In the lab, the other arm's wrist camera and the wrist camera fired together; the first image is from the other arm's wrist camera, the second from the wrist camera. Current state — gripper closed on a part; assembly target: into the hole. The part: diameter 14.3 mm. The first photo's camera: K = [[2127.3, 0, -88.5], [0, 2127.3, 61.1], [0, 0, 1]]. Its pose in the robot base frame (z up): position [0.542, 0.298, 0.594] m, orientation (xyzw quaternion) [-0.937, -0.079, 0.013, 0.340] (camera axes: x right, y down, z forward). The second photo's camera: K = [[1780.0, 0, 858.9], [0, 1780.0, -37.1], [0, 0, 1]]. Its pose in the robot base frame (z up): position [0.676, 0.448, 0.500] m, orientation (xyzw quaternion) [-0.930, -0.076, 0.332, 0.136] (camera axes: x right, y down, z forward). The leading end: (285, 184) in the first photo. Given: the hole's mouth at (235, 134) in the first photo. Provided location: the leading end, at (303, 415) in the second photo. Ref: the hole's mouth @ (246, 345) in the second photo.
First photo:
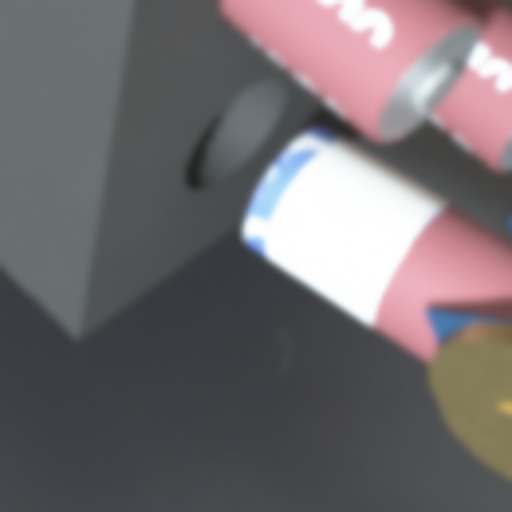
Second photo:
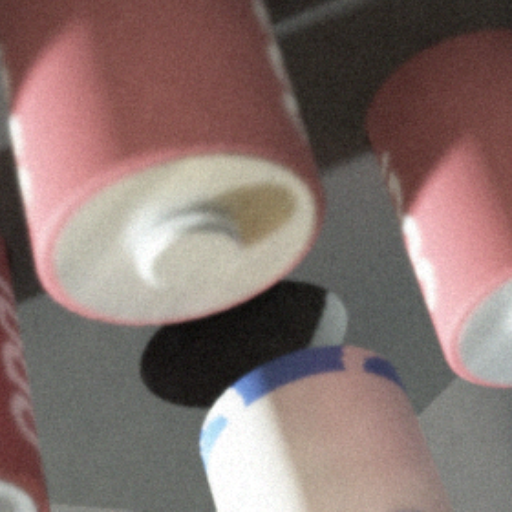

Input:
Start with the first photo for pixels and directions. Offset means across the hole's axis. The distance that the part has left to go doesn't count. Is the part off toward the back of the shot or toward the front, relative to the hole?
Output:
Toward the back

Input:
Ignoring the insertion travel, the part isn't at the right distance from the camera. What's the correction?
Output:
Bring it closer to the camera.

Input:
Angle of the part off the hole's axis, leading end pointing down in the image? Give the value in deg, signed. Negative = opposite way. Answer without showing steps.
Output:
8.1
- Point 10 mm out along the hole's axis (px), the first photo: (306, 196)
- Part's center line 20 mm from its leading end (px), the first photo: (451, 290)
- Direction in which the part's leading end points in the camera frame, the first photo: [-0.73, -0.49, 0.47]
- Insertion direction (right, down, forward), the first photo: [-0.64, -0.60, 0.48]
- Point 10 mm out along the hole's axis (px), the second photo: (276, 459)
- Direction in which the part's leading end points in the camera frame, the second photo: [-0.47, -0.55, 0.69]
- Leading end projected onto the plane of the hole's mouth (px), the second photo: (282, 341)
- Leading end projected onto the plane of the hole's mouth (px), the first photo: (239, 144)

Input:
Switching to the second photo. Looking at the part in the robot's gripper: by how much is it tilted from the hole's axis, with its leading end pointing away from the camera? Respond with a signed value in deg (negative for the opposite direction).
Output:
7.9

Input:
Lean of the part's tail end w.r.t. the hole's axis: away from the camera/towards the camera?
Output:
Towards

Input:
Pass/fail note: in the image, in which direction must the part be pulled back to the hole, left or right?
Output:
Left

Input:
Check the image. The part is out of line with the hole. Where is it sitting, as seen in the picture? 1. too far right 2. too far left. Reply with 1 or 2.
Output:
1
